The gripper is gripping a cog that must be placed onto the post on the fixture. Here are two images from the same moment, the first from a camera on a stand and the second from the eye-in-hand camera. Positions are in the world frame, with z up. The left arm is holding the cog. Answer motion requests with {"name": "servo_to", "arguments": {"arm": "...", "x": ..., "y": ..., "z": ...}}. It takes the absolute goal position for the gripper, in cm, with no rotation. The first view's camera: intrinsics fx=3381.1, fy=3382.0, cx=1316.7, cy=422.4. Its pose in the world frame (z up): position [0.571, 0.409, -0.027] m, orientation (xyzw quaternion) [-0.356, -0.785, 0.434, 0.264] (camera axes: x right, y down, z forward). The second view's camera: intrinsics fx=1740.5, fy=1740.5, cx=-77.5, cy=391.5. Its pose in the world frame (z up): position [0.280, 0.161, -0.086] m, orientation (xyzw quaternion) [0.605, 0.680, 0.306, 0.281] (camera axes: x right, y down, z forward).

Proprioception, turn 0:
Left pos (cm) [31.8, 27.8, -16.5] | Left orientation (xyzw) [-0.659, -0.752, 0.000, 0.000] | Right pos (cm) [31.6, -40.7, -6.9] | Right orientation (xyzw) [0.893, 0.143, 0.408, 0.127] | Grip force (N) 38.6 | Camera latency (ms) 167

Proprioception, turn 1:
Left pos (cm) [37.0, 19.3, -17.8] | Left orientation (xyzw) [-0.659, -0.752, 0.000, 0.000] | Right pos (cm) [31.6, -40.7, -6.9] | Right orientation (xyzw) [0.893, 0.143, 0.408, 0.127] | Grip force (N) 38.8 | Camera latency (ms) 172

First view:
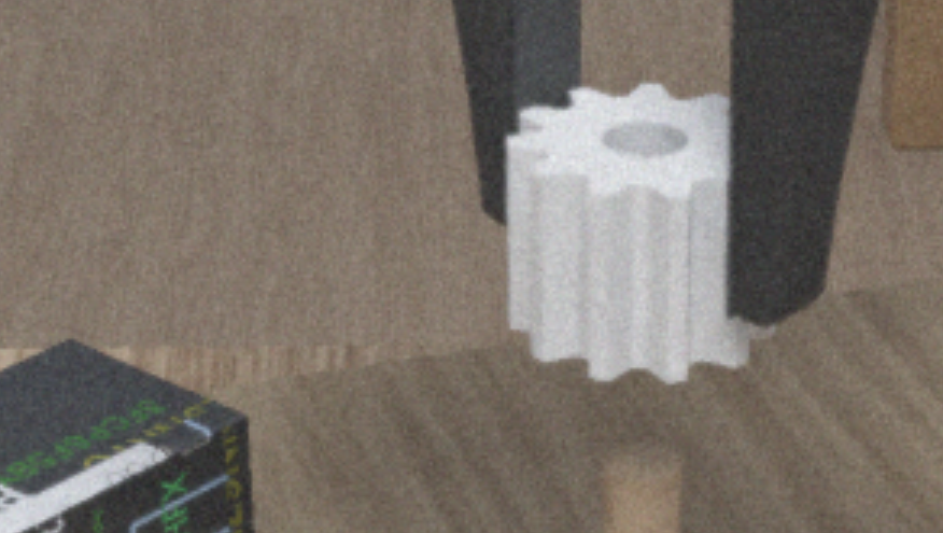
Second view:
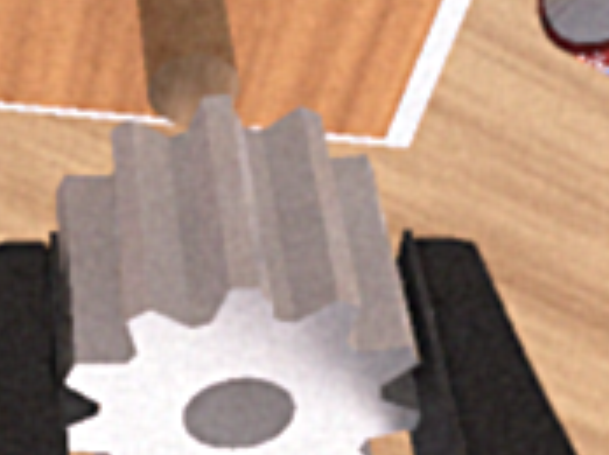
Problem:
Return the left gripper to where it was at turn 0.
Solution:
{"name": "servo_to", "arguments": {"arm": "left", "x": 31.8, "y": 27.8, "z": -16.5}}

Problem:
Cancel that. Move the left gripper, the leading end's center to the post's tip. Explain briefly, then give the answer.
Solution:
Now at [37.0, 19.3, -17.8]
Move by [0.0, 0.0, -1.6]
x: 37.0 + 0.0 = 37.0
y: 19.3 + 0.0 = 19.3
z: -17.8 - 1.6 = -19.4
=> {"name": "servo_to", "arguments": {"arm": "left", "x": 37.0, "y": 19.3, "z": -19.4}}
